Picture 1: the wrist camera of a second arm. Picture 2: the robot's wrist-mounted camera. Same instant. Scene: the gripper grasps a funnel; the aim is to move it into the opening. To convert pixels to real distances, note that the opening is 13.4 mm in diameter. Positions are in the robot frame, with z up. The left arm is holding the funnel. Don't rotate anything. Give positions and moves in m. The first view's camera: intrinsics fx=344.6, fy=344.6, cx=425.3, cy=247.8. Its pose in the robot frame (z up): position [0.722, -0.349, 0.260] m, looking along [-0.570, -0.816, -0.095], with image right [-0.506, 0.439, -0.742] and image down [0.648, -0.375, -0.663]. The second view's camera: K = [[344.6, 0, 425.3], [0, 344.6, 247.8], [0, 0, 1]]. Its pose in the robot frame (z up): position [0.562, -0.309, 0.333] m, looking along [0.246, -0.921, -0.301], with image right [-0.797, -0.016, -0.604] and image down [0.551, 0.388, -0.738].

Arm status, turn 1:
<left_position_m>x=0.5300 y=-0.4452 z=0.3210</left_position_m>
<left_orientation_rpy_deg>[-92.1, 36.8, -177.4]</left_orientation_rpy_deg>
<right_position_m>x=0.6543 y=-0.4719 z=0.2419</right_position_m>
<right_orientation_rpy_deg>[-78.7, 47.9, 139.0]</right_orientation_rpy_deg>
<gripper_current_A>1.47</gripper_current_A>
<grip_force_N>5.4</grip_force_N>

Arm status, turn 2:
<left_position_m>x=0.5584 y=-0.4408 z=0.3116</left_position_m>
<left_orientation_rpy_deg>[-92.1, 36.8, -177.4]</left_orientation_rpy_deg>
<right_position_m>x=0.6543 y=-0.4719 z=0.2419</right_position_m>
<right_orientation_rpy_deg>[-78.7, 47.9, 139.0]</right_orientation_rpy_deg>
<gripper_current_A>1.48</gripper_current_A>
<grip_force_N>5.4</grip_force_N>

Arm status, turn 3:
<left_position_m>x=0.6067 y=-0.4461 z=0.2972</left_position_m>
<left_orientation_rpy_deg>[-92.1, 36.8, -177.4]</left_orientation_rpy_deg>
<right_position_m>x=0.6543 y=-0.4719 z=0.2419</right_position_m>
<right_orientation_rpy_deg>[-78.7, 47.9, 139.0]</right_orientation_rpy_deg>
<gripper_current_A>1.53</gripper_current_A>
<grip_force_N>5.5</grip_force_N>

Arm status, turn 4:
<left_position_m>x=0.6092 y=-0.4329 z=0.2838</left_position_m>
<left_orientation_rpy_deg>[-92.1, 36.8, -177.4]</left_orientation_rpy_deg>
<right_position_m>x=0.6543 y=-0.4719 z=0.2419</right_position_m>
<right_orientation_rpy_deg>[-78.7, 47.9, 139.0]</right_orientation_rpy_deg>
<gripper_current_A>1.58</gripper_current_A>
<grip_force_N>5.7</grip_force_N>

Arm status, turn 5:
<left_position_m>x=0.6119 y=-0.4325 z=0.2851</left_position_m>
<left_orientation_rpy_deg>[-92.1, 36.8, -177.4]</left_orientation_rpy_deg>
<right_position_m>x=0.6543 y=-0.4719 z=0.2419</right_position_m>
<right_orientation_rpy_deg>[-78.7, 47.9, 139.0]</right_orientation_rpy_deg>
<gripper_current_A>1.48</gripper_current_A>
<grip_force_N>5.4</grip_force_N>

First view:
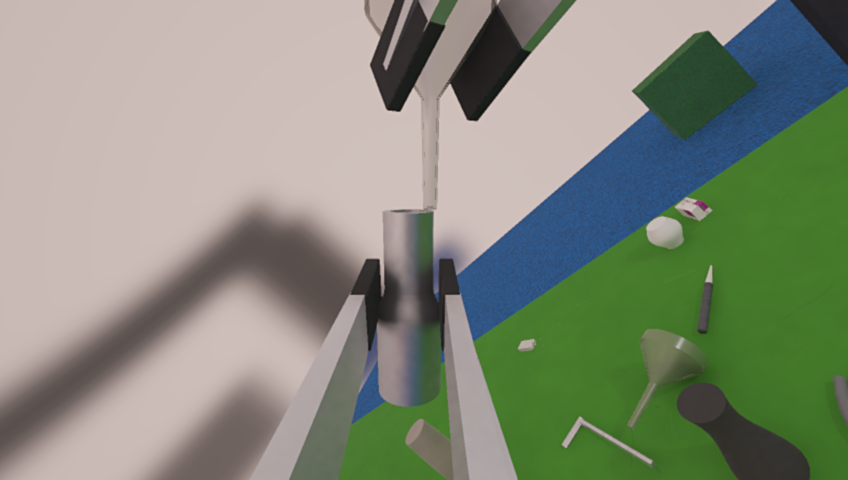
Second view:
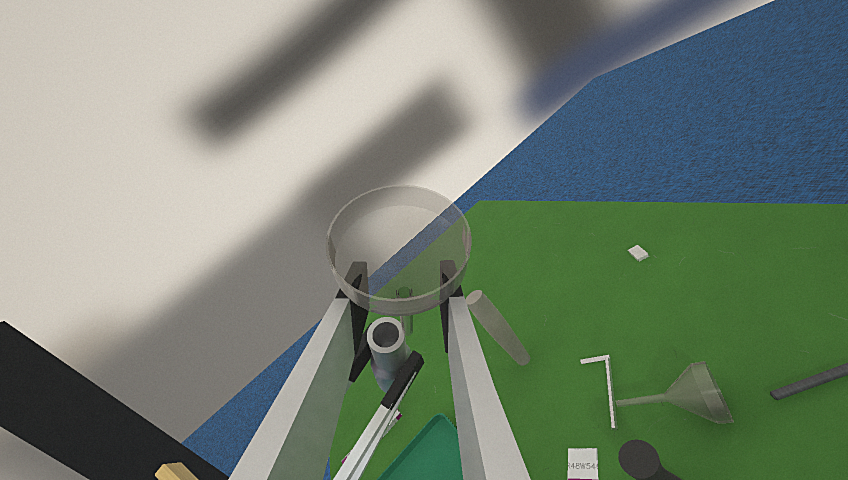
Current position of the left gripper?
x=0.6119 y=-0.4325 z=0.2851

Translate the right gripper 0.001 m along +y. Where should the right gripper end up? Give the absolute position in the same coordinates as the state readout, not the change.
x=0.6543 y=-0.4709 z=0.2419
